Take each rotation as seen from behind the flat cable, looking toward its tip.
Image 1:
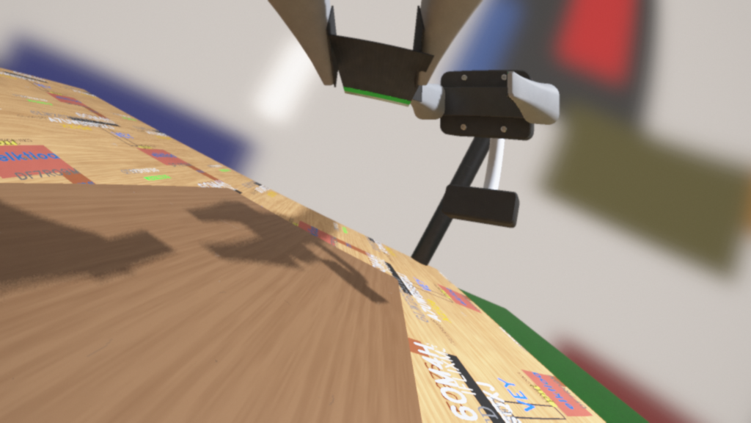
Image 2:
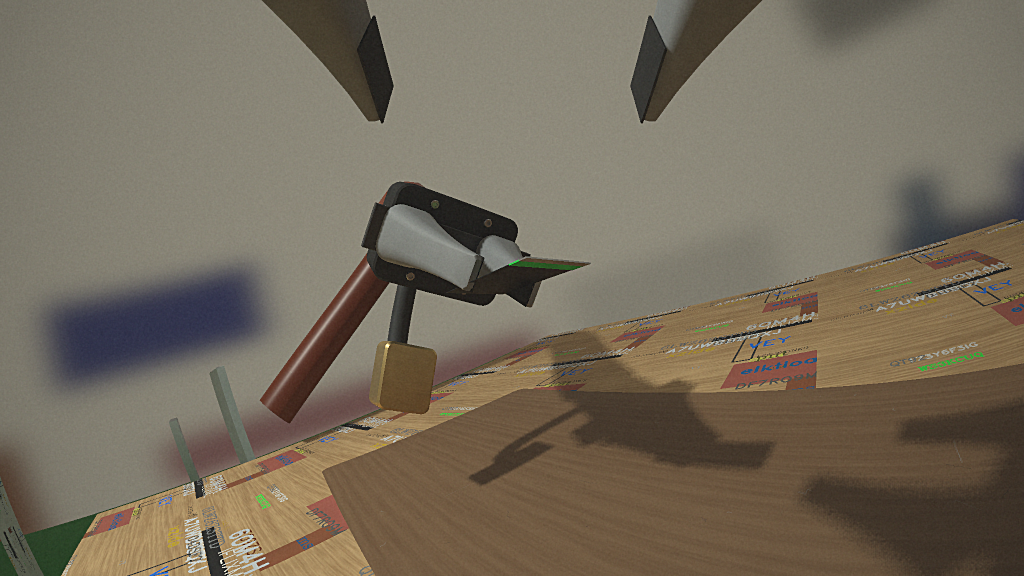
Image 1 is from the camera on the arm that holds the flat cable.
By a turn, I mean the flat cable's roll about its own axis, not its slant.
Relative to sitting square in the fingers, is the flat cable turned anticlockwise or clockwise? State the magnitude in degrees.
13° clockwise
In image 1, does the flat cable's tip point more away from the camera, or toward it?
Away
